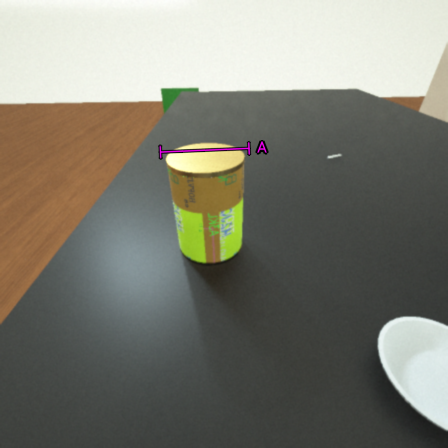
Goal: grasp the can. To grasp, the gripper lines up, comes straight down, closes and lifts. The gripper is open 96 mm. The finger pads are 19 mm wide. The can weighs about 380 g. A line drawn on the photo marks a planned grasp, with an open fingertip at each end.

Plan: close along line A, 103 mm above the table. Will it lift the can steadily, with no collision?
No.
